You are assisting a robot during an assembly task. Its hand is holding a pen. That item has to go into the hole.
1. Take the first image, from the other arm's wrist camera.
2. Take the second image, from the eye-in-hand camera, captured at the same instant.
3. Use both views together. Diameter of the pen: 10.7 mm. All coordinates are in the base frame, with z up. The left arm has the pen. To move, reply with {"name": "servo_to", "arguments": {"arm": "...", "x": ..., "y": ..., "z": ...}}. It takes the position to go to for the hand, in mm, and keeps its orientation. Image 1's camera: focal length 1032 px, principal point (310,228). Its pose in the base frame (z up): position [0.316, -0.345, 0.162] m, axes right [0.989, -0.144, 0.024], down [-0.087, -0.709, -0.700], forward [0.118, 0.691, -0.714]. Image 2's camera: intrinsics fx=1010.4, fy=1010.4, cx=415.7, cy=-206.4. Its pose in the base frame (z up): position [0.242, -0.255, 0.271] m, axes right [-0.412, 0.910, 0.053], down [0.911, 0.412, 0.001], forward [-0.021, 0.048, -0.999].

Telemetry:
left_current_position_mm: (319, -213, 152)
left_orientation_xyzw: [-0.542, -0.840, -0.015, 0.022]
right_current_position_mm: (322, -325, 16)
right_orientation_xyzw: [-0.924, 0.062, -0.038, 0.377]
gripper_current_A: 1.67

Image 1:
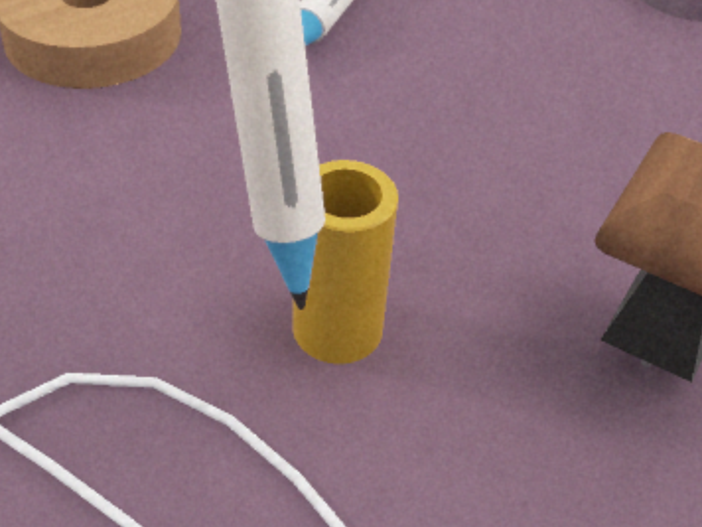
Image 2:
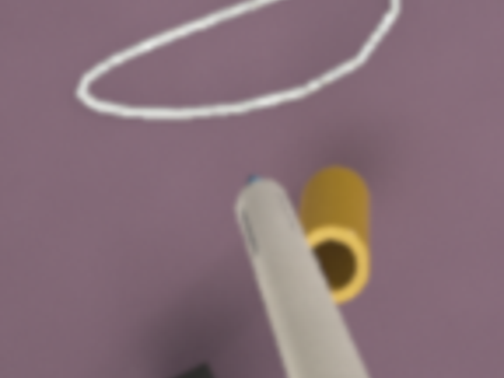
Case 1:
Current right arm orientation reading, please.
[-0.924, 0.062, -0.038, 0.377]
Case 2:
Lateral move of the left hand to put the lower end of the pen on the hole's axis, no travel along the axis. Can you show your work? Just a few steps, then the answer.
Now at (319, -213, 152)
Move by (12, 25, 0)
x: 319 + 12 = 331
y: -213 + 25 = -188
z: 152 + 0 = 152
Answer: {"name": "servo_to", "arguments": {"arm": "left", "x": 331, "y": -188, "z": 152}}
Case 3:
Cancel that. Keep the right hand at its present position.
{"name": "servo_to", "arguments": {"arm": "right", "x": 322, "y": -325, "z": 16}}
